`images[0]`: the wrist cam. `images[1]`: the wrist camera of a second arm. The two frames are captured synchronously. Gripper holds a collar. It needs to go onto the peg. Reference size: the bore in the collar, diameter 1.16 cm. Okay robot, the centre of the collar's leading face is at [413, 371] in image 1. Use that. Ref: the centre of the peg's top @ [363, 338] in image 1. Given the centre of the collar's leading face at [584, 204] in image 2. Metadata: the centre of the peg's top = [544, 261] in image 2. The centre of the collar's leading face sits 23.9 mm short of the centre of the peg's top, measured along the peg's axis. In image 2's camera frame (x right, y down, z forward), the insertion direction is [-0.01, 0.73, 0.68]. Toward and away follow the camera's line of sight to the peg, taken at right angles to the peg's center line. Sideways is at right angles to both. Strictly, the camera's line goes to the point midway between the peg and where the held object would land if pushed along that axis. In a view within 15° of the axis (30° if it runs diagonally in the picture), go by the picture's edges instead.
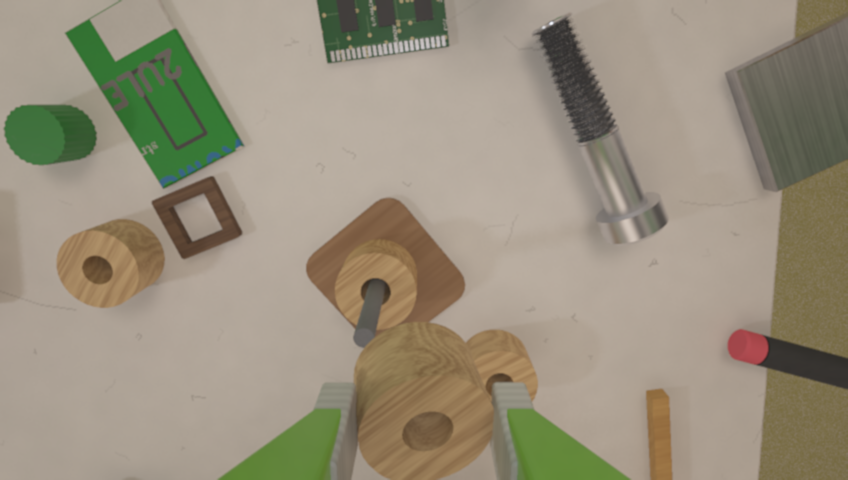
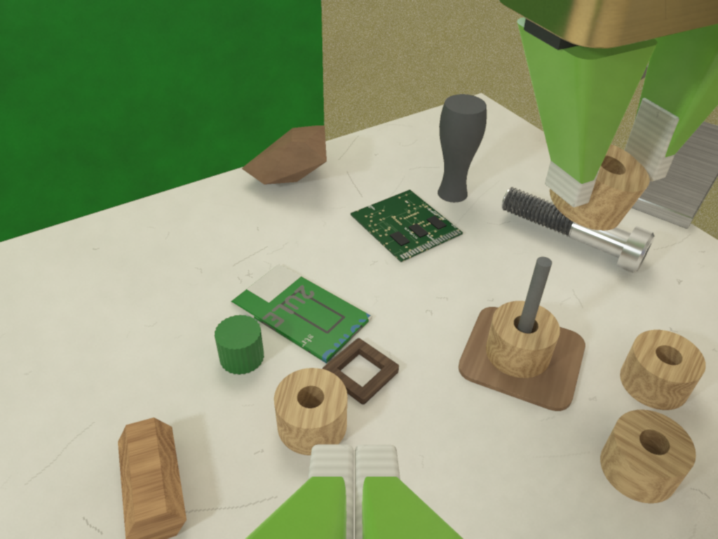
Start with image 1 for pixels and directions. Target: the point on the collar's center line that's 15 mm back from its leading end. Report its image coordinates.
[423, 413]
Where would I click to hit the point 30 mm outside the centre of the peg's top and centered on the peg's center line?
[349, 391]
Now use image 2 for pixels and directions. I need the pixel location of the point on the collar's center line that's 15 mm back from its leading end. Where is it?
[603, 176]
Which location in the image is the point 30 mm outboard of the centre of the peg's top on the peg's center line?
[561, 204]
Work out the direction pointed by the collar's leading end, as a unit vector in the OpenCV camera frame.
[-0.24, 0.66, 0.71]
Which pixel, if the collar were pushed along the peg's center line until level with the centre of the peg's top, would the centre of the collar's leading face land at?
[570, 248]
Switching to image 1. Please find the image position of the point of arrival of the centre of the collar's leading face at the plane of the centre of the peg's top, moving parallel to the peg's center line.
[415, 332]
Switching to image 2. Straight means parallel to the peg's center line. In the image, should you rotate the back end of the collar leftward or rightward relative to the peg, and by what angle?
Leftward, 14°
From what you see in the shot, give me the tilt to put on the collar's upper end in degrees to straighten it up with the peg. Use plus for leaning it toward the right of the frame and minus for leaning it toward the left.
-14°
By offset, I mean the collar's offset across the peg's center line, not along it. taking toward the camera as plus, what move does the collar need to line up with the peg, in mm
+13 mm
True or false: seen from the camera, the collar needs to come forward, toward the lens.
True
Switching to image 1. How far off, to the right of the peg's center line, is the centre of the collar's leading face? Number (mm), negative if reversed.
15
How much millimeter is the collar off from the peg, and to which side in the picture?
15 mm to the right
